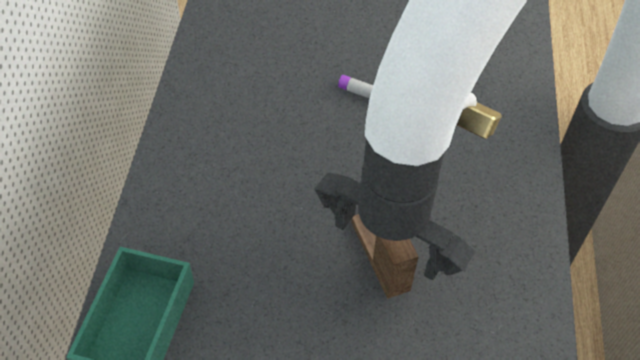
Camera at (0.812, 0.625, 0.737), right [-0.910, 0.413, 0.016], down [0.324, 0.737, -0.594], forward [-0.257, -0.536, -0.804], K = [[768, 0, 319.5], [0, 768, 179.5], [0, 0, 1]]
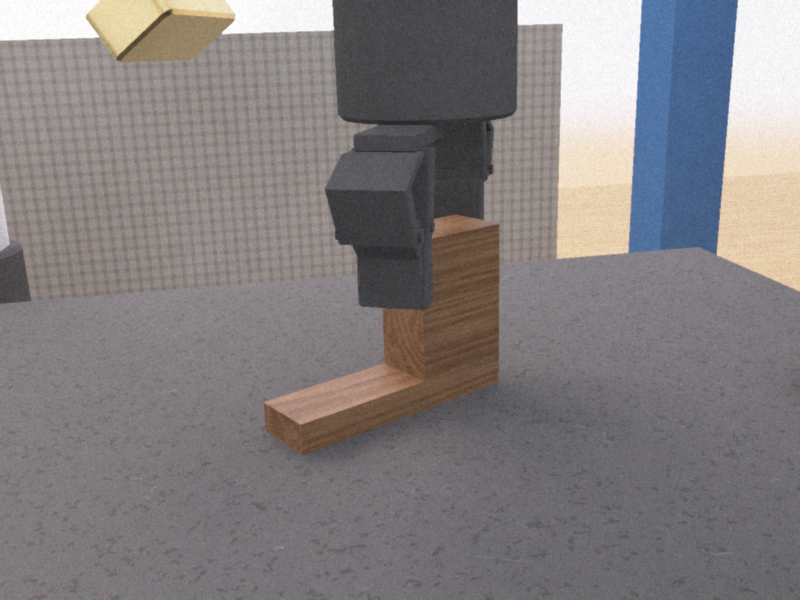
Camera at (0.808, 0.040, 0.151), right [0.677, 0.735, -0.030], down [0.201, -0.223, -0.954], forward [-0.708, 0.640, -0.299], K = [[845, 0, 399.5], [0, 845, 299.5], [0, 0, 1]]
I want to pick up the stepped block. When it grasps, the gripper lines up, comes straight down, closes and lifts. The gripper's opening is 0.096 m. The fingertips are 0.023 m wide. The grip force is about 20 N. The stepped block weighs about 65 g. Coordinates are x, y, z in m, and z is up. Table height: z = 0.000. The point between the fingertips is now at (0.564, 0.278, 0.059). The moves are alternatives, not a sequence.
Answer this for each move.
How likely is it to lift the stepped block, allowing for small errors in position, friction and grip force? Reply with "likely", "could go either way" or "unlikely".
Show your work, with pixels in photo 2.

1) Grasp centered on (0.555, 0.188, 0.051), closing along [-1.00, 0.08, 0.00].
Open fingertips: (177, 301) and (305, 368)
Their height above the table: 0.051 m
Way in: clear.
Between the pads: nothing. They close 0.067 m to the side of it.
Answer: unlikely

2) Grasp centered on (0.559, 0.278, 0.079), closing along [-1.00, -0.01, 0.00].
Open fingertips: (346, 202) and (510, 232)
Their height above the table: 0.079 m
Way in: clear.
Between the pads: nothing. They close 0.006 m short of it.
Answer: unlikely

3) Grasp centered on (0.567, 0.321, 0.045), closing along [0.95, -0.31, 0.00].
Open fingertips: (452, 254) and (565, 305)
Their height above the table: 0.045 m
Way in: clear.
The fingers overlap it by 0.028 m from their tips.
They meet a corner or a slope.
That's too steep for friction to hold.
Answer: unlikely
